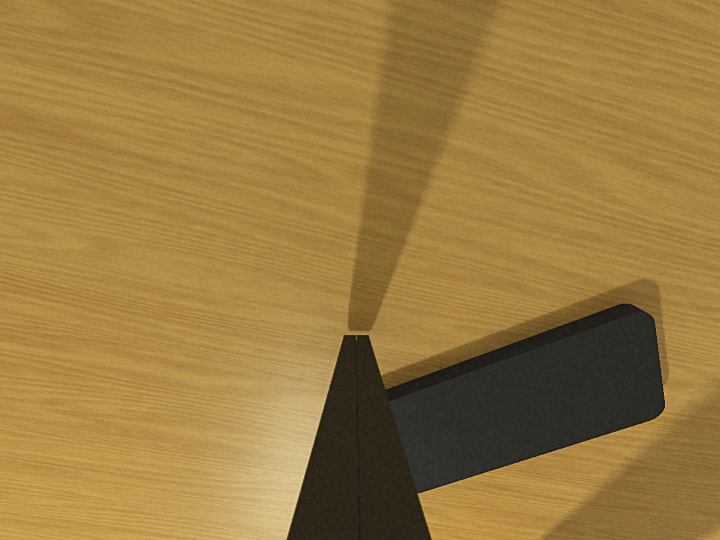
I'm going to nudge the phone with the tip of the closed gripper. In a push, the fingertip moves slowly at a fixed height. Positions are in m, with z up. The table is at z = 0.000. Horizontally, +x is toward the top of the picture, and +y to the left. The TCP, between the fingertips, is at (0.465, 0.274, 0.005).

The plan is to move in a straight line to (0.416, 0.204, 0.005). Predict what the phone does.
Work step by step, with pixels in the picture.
The push goes from (356, 341) to (484, 417).
In the picture, it goes mostly right.
The center of mass is at (509, 407).
The push's line passes below the center of mass.
Pushing right, below the center of mass, turns it counterclockwise.
Answer: It slides, and turns counterclockwise by about 20° (seen from above).
